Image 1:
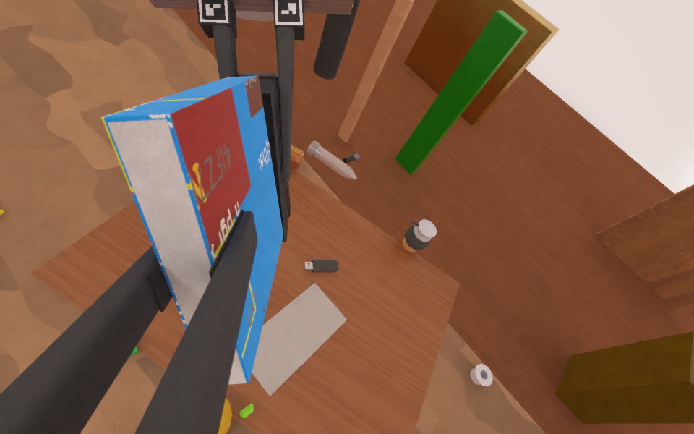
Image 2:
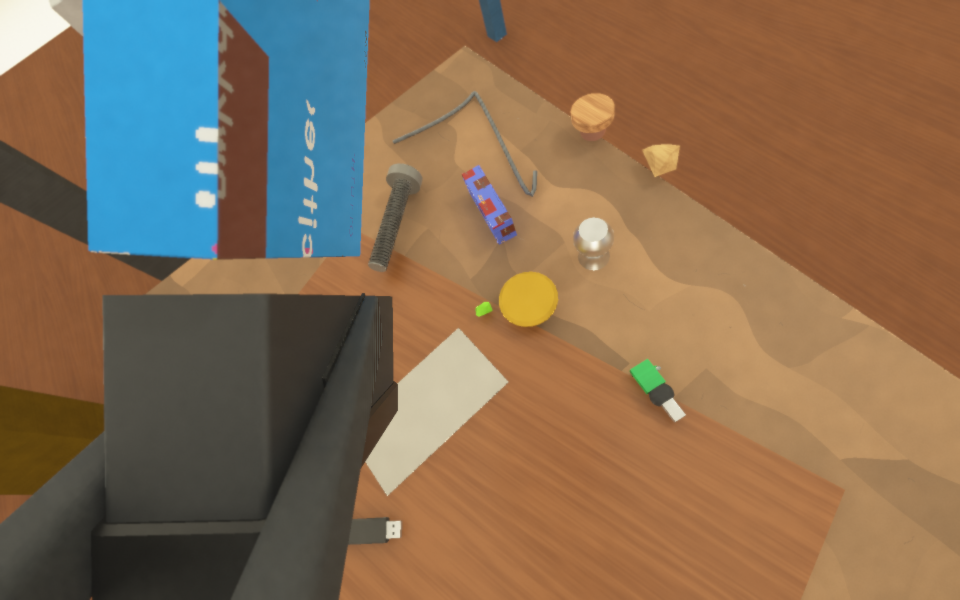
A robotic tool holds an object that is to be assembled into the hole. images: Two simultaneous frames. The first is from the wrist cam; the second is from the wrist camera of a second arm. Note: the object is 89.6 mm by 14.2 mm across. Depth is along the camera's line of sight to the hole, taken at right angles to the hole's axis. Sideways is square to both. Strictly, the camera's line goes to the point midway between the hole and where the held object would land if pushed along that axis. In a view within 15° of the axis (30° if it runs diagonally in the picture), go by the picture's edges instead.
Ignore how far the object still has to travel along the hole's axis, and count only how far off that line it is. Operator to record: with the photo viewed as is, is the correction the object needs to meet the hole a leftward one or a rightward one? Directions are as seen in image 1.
Rightward
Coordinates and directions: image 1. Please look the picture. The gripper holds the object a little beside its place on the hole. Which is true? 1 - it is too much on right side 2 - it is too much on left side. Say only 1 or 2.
2
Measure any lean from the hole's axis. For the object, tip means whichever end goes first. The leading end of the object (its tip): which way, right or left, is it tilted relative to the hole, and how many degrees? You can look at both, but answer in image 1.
Right, 6°
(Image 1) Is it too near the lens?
Yes
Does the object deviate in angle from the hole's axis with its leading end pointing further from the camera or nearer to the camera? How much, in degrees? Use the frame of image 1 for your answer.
4 deg further
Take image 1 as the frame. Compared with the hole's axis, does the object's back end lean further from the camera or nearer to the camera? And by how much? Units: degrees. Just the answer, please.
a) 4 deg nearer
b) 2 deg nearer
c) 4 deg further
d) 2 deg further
a
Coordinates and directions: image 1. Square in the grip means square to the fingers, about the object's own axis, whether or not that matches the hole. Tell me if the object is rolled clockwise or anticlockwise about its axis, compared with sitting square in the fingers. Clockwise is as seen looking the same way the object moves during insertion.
anticlockwise
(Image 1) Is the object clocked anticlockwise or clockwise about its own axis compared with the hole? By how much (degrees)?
4 deg anticlockwise
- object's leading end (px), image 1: (259, 165)
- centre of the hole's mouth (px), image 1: (261, 177)
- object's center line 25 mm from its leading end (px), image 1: (249, 183)
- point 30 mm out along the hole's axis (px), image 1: (256, 204)
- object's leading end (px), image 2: (288, 255)
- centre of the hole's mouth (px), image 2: (312, 296)
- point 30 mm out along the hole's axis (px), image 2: (311, 173)
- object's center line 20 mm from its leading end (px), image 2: (290, 161)
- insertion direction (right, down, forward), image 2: [0.01, 1.00, 0.00]
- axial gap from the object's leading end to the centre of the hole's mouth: 8.9 mm
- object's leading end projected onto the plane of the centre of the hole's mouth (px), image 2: (288, 295)
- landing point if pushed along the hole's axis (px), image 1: (261, 159)
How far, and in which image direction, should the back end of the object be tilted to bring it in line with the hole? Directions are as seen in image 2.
2° to the left
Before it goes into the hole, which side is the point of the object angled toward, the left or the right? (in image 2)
It's angled toward the left.
